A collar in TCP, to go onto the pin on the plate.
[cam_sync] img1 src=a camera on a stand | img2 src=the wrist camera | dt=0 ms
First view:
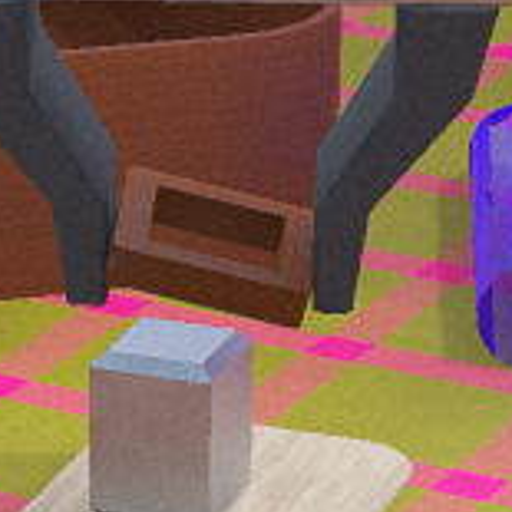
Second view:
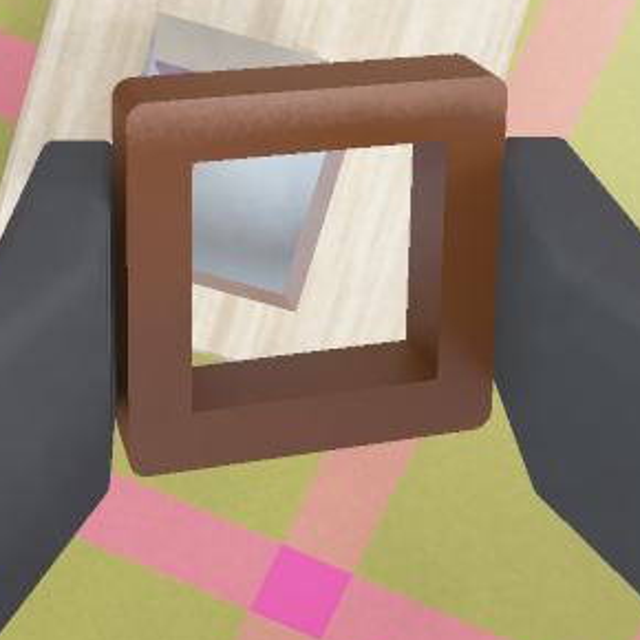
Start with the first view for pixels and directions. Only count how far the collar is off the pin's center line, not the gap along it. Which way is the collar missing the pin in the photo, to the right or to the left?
It's missing it to the right.
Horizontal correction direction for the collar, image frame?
left
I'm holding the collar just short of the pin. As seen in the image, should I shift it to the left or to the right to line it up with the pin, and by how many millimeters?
To the left, 4.9 mm
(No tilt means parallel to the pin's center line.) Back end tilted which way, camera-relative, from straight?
Toward the camera.
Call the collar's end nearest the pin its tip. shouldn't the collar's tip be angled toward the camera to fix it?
yes
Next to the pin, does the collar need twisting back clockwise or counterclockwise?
clockwise
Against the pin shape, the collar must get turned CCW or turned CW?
CW
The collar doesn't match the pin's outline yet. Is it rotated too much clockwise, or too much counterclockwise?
It's rotated too much counterclockwise.
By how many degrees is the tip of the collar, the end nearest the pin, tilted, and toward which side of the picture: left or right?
13° to the left
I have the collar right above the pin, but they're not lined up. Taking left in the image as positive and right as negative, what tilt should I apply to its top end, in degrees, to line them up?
13°
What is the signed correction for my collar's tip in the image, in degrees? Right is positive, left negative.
13°
